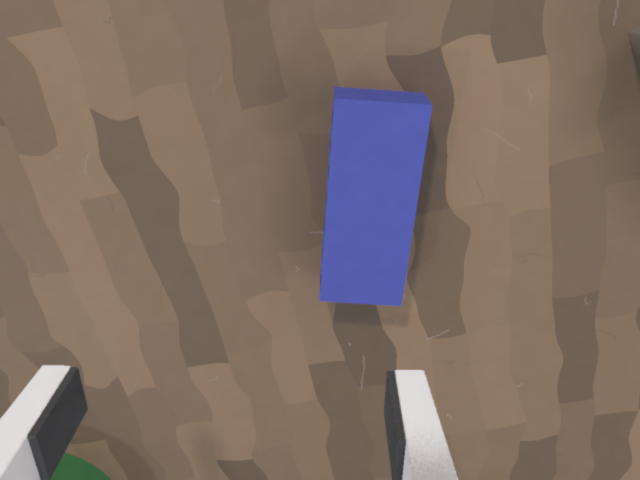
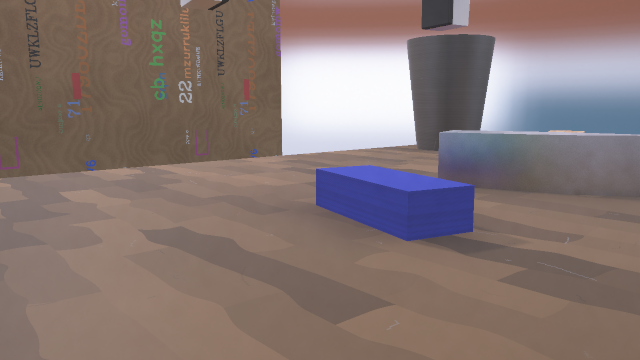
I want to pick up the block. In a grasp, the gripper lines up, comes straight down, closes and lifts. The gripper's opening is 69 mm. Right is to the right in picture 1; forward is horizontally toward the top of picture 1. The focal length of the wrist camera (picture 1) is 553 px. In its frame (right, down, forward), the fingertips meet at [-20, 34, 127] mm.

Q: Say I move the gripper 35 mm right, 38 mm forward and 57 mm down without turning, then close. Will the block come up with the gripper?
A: Yes.
